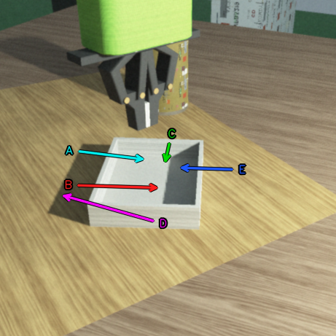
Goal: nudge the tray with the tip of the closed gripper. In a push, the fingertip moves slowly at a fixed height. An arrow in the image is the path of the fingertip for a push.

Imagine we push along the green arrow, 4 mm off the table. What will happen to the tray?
It slides along with almost no turn.
